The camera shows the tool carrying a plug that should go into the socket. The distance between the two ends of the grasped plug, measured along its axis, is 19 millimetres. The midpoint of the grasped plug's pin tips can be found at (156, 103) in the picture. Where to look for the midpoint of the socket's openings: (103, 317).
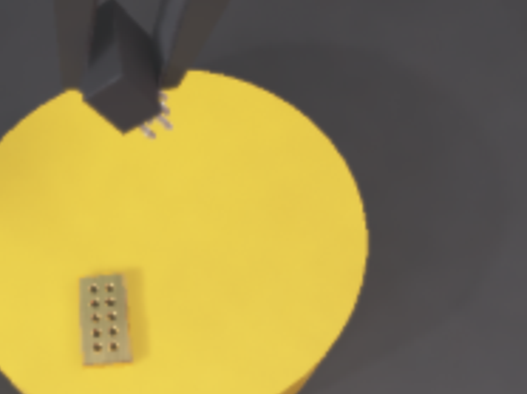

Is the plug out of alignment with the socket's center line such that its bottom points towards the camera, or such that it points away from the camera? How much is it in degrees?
towards, 6°
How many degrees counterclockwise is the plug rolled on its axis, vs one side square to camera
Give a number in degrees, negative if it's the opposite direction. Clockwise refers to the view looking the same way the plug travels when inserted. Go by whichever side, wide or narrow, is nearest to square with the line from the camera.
-26
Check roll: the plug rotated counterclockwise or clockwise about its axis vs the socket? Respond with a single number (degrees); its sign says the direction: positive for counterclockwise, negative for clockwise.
3
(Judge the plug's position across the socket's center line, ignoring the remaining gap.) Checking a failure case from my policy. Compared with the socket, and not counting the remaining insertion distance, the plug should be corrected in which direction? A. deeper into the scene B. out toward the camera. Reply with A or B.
B
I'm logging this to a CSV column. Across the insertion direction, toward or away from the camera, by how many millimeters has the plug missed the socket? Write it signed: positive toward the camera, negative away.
-27.7
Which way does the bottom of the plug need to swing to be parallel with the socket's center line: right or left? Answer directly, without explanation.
left
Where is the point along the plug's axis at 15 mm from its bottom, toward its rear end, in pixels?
(109, 59)
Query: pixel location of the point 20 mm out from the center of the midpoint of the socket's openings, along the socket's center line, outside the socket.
(93, 283)
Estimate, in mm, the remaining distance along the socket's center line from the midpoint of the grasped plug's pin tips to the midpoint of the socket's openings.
35.6 mm
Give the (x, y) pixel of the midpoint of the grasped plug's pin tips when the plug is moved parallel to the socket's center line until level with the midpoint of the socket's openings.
(160, 198)
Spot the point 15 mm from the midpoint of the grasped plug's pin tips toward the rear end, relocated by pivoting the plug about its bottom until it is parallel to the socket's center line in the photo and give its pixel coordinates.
(153, 46)
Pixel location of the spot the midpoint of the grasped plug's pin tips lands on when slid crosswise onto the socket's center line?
(83, 249)
